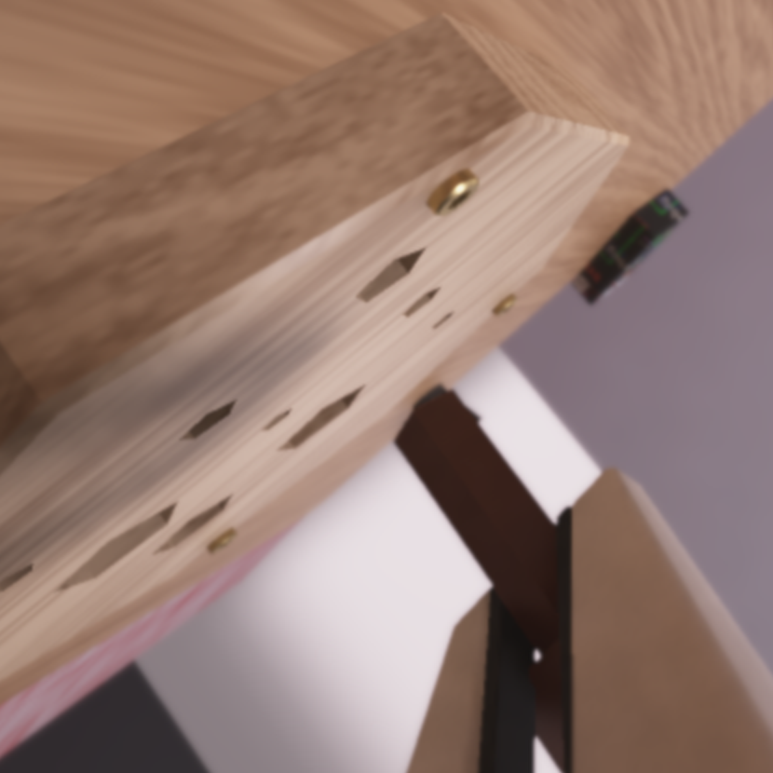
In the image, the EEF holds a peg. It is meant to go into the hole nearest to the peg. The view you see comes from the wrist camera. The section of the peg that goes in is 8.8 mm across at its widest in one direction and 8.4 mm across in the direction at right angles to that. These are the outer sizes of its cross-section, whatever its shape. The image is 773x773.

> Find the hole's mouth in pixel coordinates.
(390, 275)

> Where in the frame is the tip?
(426, 415)

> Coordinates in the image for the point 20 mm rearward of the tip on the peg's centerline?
(533, 563)

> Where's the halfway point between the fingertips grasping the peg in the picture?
(545, 553)

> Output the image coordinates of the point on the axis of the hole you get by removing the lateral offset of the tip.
(472, 378)

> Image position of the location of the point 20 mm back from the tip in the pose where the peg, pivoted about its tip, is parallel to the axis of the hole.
(540, 559)

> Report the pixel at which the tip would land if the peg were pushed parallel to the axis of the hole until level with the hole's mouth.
(343, 310)

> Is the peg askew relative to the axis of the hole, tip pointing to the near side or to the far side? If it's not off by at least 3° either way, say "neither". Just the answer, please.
Far side

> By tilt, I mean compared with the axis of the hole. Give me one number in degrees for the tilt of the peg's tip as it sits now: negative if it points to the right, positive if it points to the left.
-2°

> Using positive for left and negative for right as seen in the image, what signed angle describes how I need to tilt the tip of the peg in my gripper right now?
2°

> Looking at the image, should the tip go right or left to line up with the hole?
Right

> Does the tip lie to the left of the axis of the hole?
Yes

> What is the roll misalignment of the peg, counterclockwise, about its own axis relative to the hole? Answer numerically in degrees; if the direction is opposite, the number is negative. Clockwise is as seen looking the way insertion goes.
+23

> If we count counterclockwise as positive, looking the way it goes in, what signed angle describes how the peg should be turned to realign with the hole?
-23°
